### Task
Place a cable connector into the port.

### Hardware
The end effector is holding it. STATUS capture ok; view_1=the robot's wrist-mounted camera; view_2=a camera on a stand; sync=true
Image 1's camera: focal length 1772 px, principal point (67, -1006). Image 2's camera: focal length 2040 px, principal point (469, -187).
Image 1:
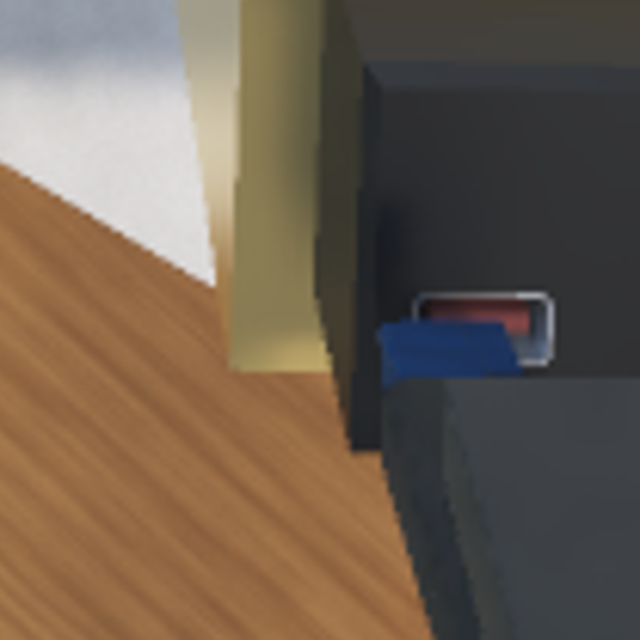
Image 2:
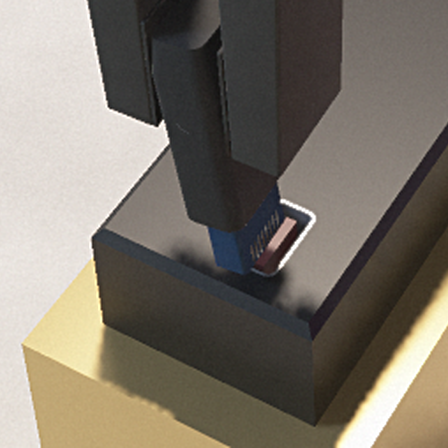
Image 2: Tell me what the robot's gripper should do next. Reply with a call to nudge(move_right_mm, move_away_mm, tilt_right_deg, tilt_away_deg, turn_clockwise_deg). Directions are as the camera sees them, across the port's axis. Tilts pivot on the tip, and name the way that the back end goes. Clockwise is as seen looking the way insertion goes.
nudge(3.5, 3.5, 6, -5, 2)
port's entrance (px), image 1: (483, 328)
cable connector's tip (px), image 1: (442, 350)
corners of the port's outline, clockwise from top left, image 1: (419, 295), (549, 297), (547, 362), (417, 360)
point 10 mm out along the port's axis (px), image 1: (512, 414)
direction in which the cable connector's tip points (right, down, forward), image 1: [-0.03, 0.13, 0.99]
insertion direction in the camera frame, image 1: [-0.02, 0.00, 1.00]
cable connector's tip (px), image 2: (251, 242)
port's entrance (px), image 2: (275, 238)
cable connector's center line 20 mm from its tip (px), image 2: (228, 143)
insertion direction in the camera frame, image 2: [-0.03, 0.76, 0.65]
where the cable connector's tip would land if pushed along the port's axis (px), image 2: (252, 259)
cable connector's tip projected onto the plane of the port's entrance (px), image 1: (432, 318)
